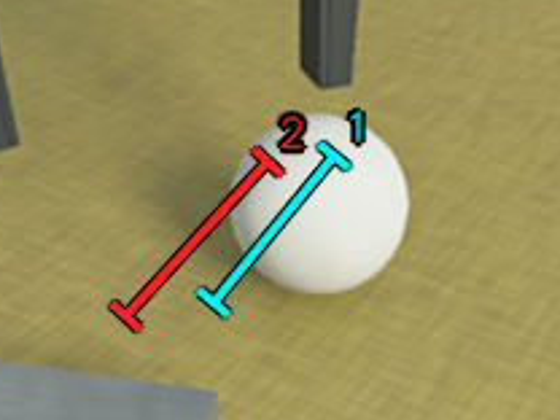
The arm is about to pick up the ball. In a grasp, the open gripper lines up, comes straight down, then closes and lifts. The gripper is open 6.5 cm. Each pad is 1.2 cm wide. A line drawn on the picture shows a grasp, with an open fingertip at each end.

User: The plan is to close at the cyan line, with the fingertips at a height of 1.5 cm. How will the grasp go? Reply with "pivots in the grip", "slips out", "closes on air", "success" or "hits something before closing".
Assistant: success
